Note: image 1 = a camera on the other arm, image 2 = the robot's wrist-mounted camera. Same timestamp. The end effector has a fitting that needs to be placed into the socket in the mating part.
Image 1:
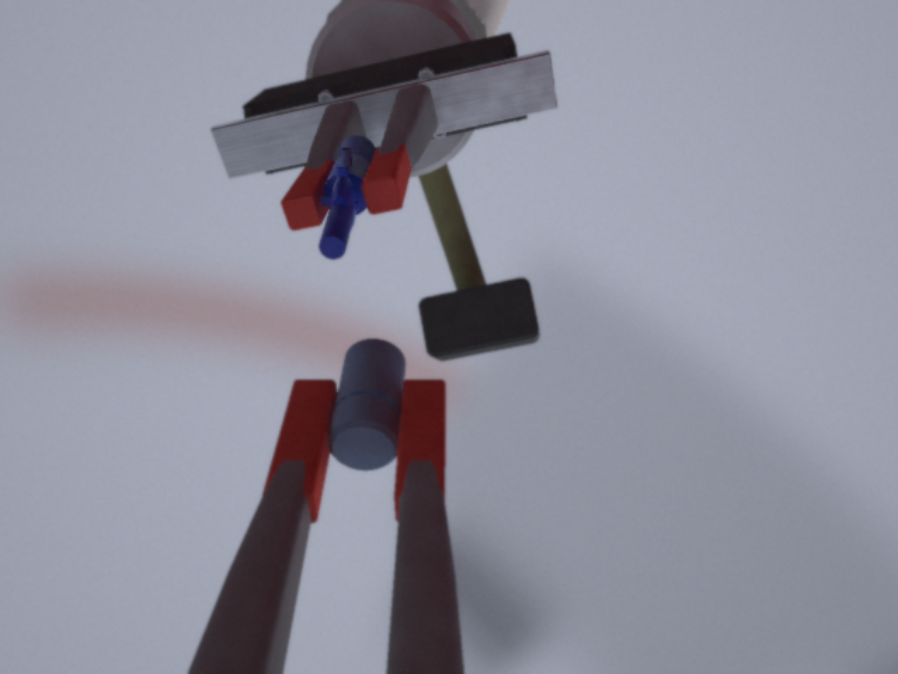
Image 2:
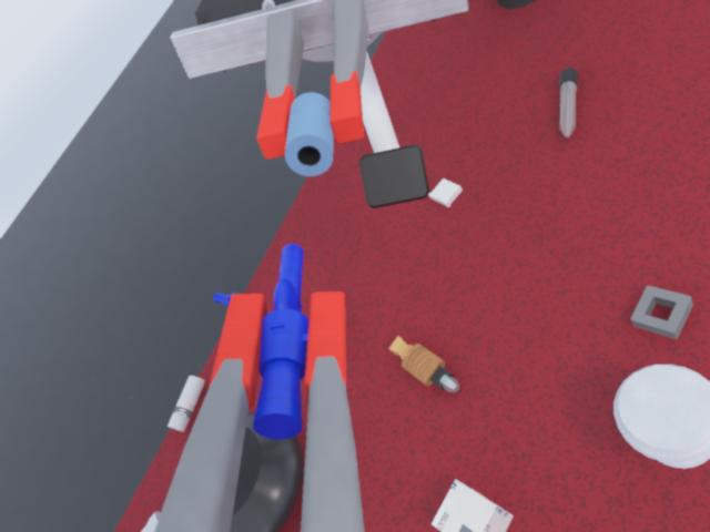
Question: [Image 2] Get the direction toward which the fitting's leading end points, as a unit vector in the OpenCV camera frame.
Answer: [-0.02, -0.69, 0.73]

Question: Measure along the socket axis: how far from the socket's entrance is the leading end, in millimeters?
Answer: 15 mm

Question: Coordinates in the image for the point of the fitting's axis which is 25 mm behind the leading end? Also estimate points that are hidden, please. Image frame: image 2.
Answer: (286, 324)

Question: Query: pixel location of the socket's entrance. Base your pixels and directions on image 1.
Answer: (375, 363)

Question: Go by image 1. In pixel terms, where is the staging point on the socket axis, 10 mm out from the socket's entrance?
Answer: (379, 333)

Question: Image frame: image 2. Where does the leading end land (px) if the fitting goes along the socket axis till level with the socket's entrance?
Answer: (296, 215)

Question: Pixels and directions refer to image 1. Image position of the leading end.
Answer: (332, 248)

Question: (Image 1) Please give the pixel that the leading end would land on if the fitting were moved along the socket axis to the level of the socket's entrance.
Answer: (320, 288)

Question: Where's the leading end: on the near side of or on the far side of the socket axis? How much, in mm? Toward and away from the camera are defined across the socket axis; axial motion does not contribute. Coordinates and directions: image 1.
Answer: 15 mm to the near side

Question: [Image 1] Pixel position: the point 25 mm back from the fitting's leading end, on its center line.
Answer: (346, 195)

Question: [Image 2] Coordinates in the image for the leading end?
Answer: (292, 251)

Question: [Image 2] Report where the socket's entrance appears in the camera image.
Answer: (309, 156)

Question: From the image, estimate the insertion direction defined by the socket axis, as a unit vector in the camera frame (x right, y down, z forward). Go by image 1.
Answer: [0.00, 0.59, -0.81]

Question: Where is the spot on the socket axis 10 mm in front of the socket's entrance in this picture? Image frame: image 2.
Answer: (307, 178)
